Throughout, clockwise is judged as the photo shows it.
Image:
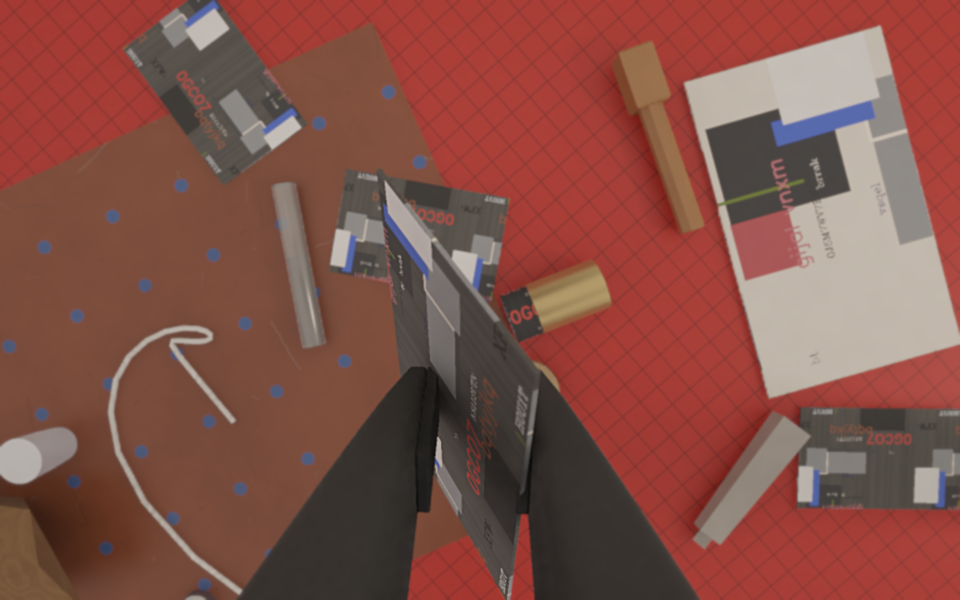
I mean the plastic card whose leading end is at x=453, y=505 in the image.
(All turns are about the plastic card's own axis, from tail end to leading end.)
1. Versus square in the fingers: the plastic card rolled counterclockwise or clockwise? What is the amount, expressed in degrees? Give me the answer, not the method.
counterclockwise, 30.1 deg

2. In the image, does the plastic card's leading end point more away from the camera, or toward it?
away

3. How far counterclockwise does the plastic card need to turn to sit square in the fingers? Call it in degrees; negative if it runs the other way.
-30.1
